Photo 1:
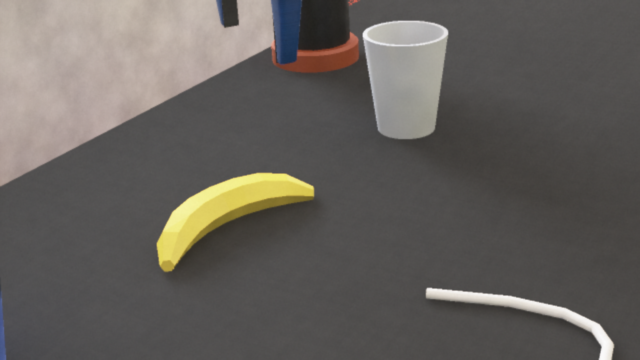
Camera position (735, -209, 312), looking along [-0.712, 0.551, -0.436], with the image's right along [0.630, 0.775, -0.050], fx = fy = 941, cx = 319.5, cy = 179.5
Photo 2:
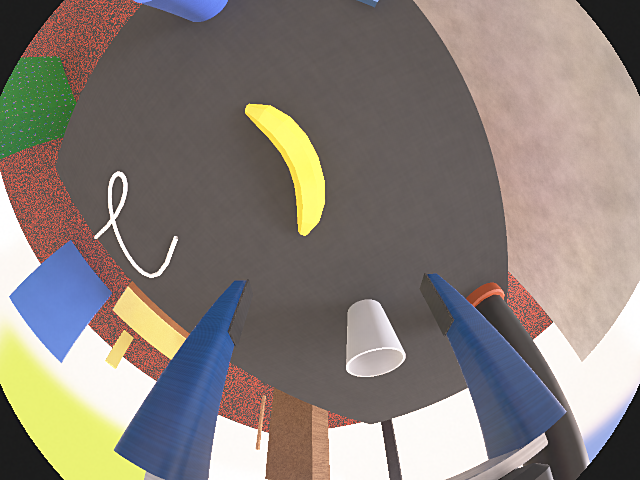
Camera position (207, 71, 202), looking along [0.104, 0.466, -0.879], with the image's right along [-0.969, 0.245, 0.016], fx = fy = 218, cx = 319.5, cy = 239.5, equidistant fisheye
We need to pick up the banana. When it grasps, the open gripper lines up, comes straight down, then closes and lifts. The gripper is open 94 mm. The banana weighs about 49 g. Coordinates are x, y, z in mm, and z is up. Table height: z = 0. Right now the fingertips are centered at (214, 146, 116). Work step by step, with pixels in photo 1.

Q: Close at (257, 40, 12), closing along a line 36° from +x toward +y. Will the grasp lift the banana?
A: Open fingertips: (109, 242) and (244, 254)
Their height above the table: 12 mm
Way in: clear.
The fingers overlap it by 5 mm from their tips.
They meet a corner or a slope.
That's too steep for friction to hold.
Answer: No.
